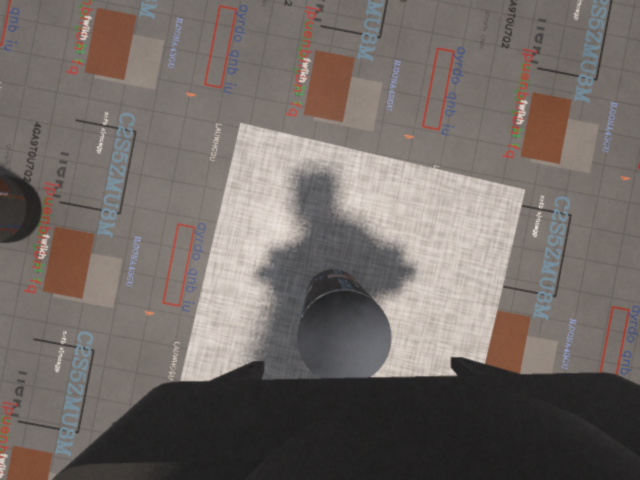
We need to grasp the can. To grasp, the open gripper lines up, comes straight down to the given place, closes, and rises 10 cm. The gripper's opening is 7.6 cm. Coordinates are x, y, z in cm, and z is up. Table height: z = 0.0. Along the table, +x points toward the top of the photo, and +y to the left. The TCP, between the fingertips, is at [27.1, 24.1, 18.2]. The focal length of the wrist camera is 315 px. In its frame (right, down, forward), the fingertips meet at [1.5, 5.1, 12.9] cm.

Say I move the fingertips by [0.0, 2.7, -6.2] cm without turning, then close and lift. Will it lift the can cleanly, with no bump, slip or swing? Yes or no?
No
